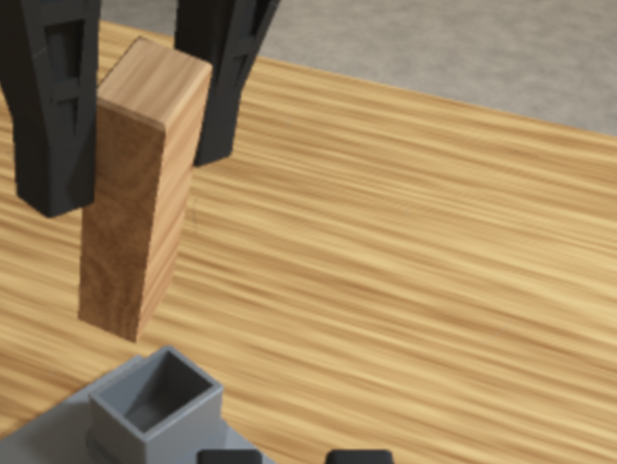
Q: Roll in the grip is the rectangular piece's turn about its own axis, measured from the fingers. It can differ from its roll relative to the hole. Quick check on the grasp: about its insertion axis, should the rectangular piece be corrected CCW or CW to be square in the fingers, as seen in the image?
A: CW
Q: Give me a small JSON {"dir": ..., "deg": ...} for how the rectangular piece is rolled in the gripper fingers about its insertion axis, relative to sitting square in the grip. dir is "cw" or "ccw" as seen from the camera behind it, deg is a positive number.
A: {"dir": "ccw", "deg": 26.4}
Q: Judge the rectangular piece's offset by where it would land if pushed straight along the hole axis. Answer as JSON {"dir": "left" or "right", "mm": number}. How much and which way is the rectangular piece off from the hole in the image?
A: {"dir": "left", "mm": 6}
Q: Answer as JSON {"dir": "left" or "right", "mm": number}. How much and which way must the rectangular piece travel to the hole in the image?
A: {"dir": "right", "mm": 6}
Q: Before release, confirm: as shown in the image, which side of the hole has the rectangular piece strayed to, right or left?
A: Left
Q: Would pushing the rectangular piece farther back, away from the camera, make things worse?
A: Yes
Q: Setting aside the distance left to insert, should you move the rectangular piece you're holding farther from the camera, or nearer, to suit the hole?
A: Nearer
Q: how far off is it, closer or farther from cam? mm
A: farther, 11 mm
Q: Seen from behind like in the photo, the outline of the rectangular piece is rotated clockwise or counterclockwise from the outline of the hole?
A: counterclockwise
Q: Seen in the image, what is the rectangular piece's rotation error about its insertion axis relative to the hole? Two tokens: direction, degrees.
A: anticlockwise 24.9
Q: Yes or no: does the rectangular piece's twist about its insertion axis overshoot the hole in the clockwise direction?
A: No
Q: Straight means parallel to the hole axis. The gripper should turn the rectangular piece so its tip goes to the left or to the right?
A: So the tip goes to the right.
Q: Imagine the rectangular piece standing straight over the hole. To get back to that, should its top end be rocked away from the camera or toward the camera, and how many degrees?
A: Away from the camera, 9.3 degrees.
